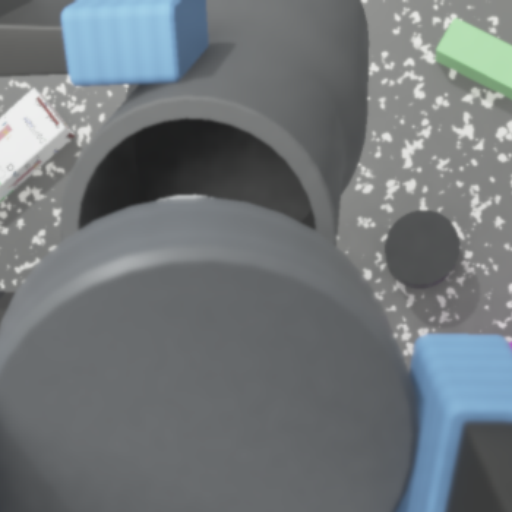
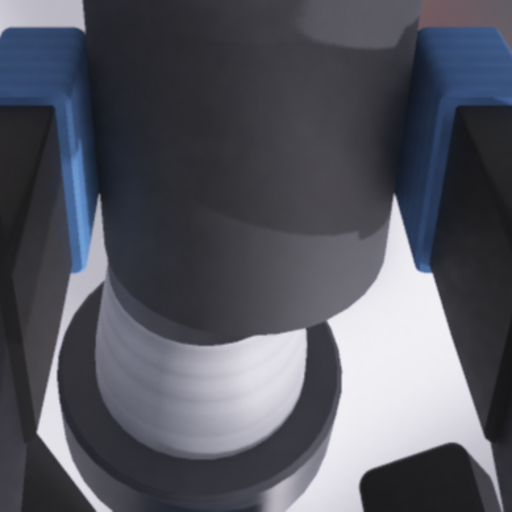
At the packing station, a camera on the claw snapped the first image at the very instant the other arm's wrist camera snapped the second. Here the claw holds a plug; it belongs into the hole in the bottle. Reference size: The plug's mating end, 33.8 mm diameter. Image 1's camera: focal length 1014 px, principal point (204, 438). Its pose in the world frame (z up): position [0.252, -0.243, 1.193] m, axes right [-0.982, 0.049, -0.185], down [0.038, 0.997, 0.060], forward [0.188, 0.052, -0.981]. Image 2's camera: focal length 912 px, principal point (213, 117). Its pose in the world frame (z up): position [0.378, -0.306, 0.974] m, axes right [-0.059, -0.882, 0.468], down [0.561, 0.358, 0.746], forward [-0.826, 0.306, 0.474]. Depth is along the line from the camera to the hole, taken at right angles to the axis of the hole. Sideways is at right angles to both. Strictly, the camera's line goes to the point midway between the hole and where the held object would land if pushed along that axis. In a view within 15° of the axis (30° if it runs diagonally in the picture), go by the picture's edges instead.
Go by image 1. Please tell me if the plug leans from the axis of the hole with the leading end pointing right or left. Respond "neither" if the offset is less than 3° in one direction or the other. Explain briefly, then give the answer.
Leading end at (190, 292)
30 mm back along its center line: (195, 401)
If it were straight, that would be at (150, 395)
The difference has a component of 44.2 px right
At about 8.64 px/mm, that's 44.2 / 8.64 = 5.1 mm
Its tail end leans asin(5.1 / 30) = 10° that way, so its leading end points left
So: Left
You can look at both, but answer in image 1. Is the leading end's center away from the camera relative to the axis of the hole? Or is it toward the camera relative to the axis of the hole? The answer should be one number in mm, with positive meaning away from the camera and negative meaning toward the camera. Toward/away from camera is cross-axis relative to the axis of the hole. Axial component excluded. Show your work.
Image 1: leading end at (190, 292), hole at (195, 240)
Image 2: leading end at (205, 261), hole at (244, 231)
Let g be the gap along the axis, d the offset away from image 1's camera, and s the offset to the right in image 1
s ≈ 1.9 mm
In image 1 it looks 6.9 mm out along the axis: 0.38 g + 0.93 d - 0.02 s = 6.9
In image 2 it looks 4.4 mm out along the axis: 0.75 g + 0.3 d - 0.59 s = 4.4
Solving: g = 5.2 mm, d = 5.3 mm
So: 5.3
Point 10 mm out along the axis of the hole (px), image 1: (184, 267)
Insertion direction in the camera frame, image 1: [0.14, -0.52, 0.84]
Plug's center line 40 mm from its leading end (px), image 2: (198, 399)
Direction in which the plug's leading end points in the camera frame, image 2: [0.04, -0.72, -0.70]
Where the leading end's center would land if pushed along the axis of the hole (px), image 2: (204, 234)
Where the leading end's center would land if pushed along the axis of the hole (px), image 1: (195, 277)
